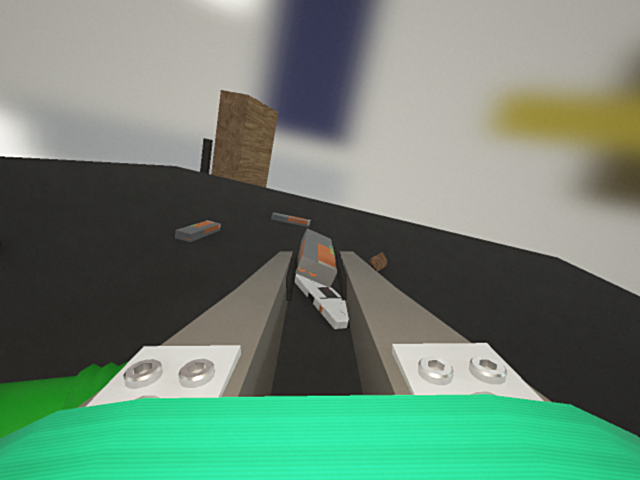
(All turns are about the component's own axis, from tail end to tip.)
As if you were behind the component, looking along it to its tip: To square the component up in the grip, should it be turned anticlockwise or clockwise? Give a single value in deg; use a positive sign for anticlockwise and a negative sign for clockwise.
25
